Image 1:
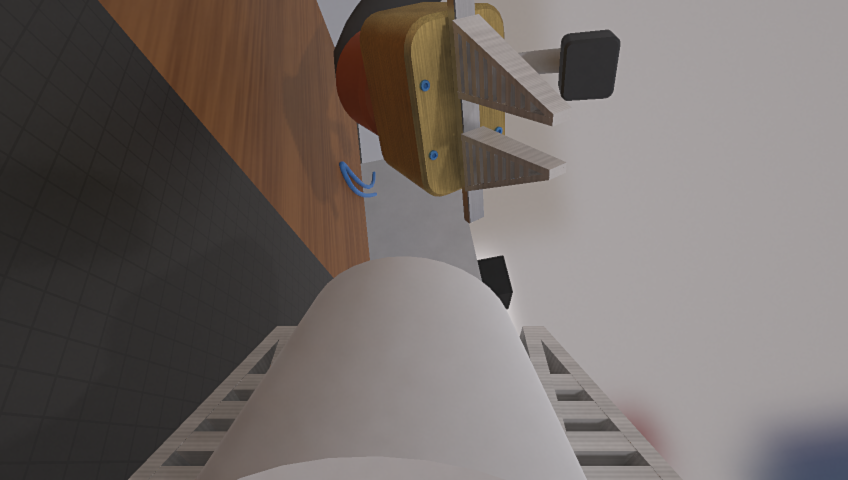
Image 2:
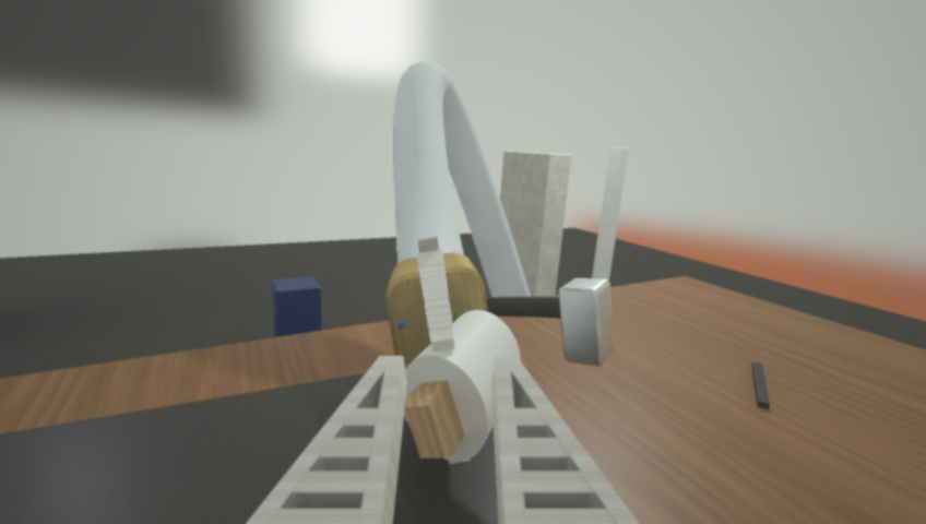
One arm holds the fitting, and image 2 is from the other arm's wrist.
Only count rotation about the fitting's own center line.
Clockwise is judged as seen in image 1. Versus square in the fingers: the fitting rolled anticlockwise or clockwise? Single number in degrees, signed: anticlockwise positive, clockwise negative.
-10
